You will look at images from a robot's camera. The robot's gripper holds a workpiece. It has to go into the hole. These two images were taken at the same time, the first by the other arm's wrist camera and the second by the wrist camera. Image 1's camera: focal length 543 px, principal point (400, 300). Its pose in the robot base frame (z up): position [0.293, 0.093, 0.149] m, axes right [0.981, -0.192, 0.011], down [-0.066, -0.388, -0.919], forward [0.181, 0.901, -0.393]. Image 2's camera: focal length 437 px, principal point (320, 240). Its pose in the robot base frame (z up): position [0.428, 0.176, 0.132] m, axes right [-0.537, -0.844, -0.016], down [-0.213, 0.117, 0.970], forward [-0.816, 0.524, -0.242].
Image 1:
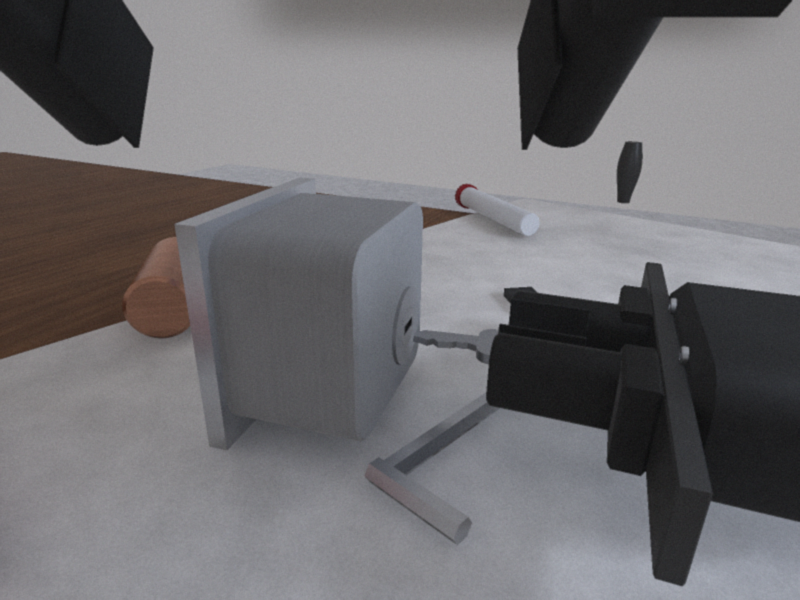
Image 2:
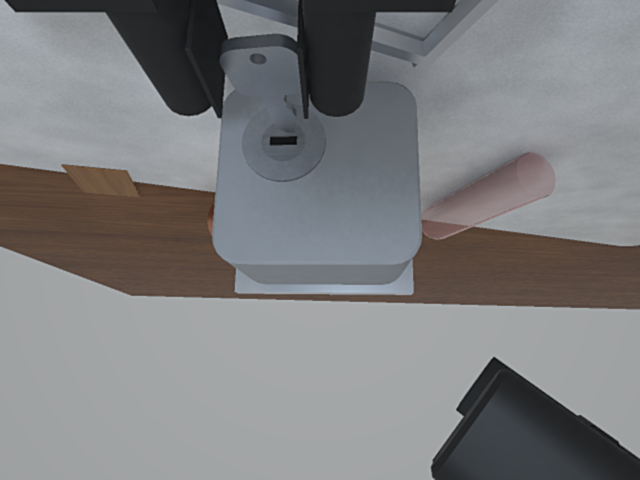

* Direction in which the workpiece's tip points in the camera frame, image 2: [0.15, 0.24, 0.96]
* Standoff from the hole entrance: 3 mm
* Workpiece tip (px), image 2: (291, 129)
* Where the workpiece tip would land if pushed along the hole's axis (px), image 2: (292, 133)
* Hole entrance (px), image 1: (407, 325)
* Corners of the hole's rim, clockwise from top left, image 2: (269, 136), (297, 136), (297, 145), (269, 145)
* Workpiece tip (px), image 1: (413, 337)

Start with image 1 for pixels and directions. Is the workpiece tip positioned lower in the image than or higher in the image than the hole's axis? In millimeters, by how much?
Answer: 3 mm lower
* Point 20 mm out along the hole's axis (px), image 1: (466, 334)
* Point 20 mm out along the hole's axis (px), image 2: (272, 106)
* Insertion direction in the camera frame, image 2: [0.06, 0.24, 0.97]
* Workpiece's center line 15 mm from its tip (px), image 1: (458, 342)
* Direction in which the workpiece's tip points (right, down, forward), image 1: [-0.97, -0.10, 0.20]
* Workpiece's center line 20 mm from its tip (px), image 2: (275, 92)
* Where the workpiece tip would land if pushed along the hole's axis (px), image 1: (405, 335)
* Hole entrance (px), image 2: (283, 140)

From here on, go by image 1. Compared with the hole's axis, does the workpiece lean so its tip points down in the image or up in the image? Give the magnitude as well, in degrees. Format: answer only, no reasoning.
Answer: 2.1 degrees down

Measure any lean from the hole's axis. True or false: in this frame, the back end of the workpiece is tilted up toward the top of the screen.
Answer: True

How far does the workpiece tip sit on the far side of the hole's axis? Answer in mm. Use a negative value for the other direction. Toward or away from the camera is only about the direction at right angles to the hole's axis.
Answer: -1

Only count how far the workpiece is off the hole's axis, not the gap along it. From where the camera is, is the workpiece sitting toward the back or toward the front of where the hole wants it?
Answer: front

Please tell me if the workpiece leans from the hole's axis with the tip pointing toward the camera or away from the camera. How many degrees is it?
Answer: 4.3 degrees toward

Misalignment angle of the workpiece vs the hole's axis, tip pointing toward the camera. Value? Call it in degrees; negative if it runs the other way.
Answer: 4.3
